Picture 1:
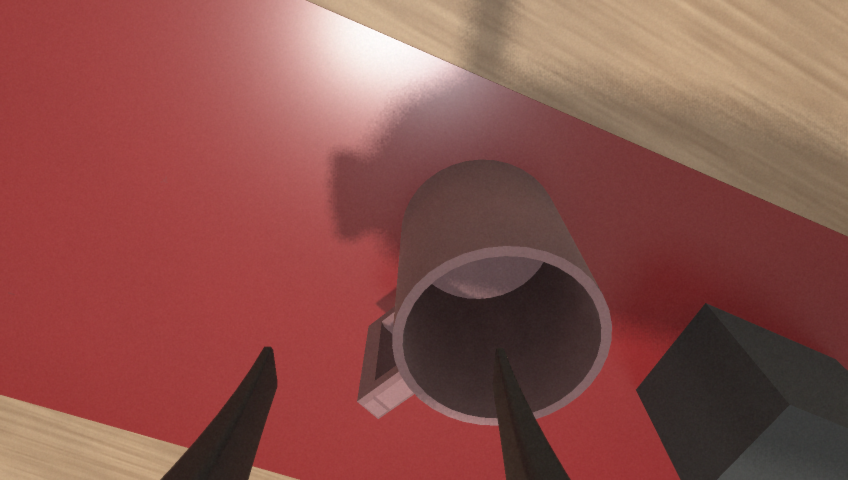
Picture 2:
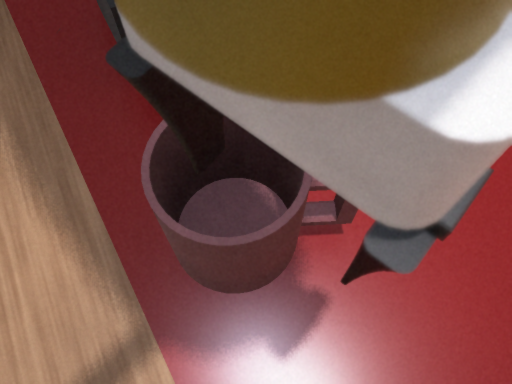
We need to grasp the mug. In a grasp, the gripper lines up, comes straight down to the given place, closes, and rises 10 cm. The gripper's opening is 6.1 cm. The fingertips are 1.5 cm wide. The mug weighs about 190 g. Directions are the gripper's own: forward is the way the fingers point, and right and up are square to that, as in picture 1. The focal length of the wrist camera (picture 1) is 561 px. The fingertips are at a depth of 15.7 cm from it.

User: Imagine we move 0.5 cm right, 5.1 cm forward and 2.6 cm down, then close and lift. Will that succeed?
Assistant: Yes

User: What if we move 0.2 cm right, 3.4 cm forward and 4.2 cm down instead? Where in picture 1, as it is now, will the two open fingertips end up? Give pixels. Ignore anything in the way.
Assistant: (315, 396) and (481, 397)

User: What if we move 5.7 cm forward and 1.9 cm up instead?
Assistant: (308, 220) and (479, 222)

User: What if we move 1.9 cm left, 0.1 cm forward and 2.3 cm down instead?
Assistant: (221, 423) and (425, 425)

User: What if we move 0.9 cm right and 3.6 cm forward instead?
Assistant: (327, 296) and (507, 298)
